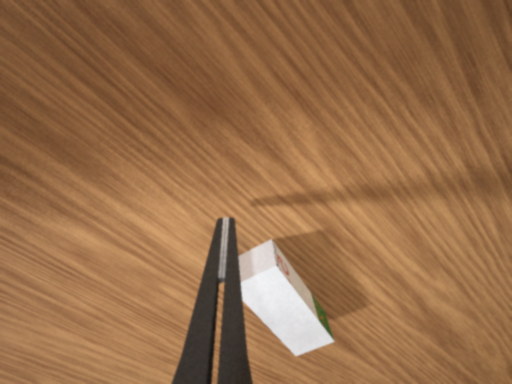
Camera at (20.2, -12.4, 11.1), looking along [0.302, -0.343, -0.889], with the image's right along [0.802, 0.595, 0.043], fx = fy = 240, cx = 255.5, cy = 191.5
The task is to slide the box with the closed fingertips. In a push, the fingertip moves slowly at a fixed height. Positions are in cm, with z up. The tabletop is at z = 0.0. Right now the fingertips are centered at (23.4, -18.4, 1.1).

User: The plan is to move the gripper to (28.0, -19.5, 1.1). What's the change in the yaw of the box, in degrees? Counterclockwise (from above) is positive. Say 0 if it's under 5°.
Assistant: -13

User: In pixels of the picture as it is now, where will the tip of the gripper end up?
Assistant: (283, 271)
